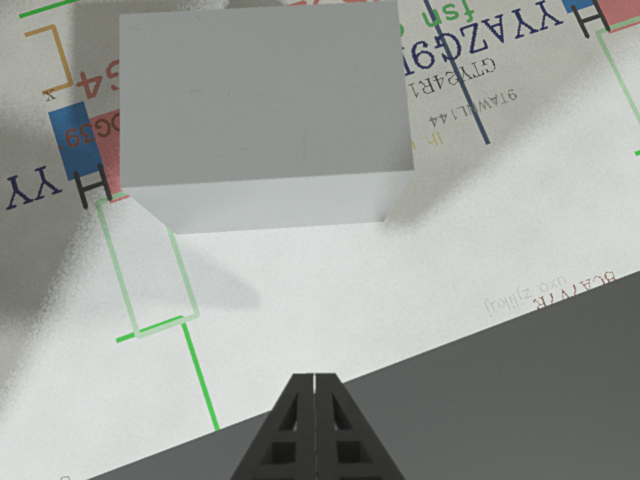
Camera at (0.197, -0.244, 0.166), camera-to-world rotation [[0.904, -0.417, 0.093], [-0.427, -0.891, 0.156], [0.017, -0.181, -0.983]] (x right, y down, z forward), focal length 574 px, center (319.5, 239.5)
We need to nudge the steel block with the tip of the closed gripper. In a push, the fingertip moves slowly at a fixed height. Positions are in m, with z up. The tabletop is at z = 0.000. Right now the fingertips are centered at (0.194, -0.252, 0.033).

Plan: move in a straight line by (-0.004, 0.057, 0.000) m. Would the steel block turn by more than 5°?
Yes

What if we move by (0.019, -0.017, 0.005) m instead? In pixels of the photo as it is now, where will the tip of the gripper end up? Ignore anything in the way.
(427, 418)
